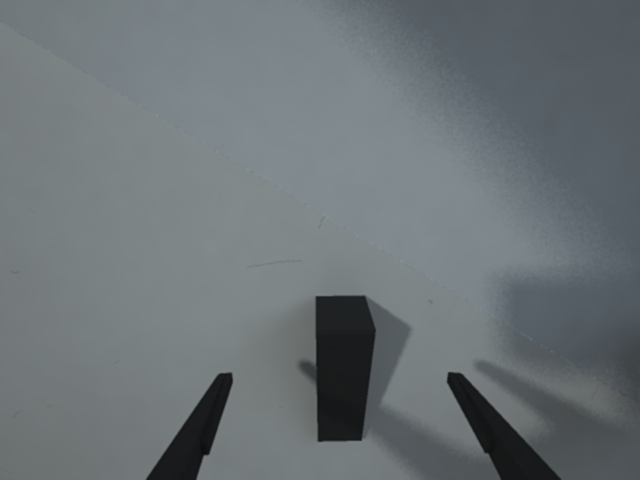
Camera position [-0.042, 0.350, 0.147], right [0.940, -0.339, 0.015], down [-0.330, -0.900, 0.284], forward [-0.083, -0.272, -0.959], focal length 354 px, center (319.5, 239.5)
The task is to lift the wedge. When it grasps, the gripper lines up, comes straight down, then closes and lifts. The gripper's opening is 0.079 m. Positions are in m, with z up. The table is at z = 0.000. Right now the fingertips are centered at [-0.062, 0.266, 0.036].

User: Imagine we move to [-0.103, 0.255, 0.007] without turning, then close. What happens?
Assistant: A finger hits the wedge on the way in.
